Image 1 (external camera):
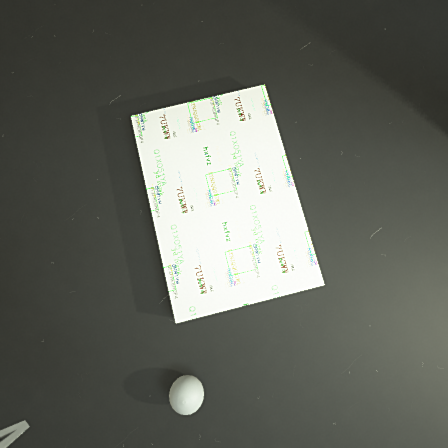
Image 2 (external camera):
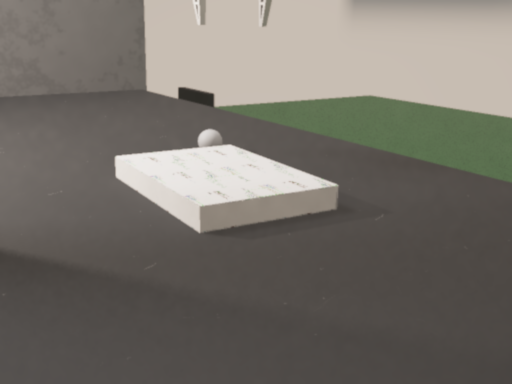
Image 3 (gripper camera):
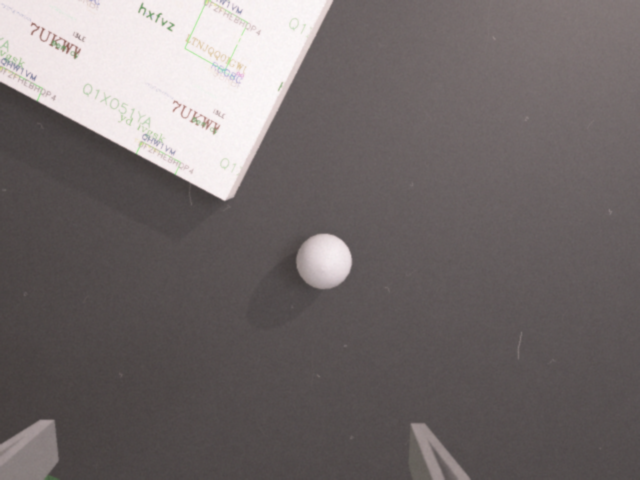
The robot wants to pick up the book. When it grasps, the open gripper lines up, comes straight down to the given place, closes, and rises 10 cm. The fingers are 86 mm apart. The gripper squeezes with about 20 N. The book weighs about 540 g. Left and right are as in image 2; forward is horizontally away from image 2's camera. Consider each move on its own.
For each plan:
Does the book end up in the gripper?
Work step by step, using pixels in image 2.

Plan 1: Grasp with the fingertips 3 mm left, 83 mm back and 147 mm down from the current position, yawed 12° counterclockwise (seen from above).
Open fingertips: (191, 155) and (261, 161)
Their height above the table: 13 mm
Way in: clear.
The fingers overlap it by 10 mm from their tips.
They meet a corner or a slope.
That's too steep for friction to hold.
Answer: No

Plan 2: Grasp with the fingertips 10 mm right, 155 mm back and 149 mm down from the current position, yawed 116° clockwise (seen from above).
Open fingertips: (197, 180) and (268, 170)
Their height above the table: 11 mm
Way in: a finger hits the book at (197, 170).
Answer: No
